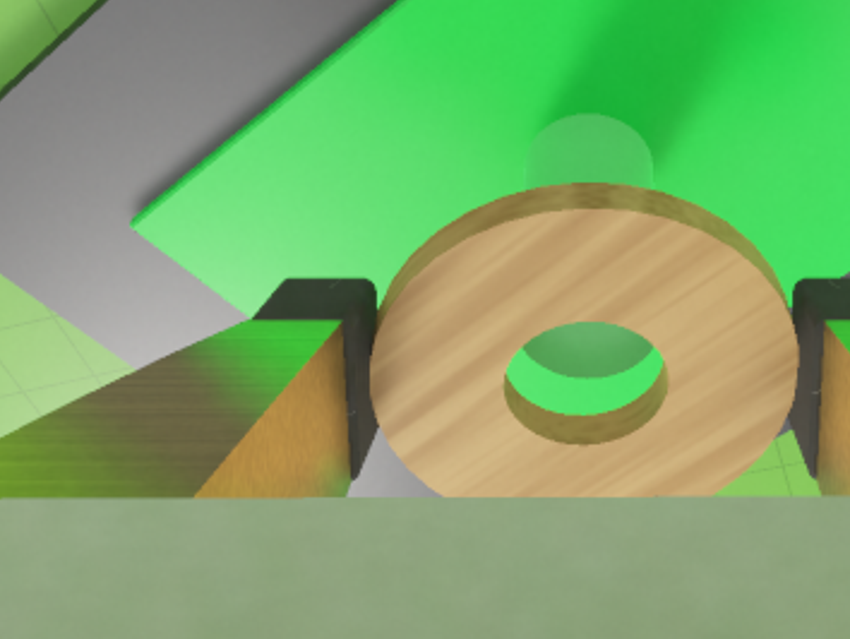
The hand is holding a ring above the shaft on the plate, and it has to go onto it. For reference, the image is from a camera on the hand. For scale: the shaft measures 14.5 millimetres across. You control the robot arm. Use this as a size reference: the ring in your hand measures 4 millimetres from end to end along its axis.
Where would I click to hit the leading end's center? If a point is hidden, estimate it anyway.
(584, 355)
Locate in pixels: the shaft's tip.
(587, 324)
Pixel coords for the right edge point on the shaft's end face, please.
(661, 325)
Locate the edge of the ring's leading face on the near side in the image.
(584, 180)
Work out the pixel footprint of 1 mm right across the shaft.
10.2
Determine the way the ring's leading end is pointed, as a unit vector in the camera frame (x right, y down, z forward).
[-0.07, -0.65, 0.76]
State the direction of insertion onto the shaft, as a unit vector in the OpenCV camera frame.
[-0.02, -0.66, 0.75]
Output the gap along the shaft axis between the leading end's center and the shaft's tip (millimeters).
2.8 mm
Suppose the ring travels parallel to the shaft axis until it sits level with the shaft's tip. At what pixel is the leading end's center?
(584, 337)
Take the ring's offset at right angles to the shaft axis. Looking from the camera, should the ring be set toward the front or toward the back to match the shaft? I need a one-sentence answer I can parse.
It should be set toward the front.
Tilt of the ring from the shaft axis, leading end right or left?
Left
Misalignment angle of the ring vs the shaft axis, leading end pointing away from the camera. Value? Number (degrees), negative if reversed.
1
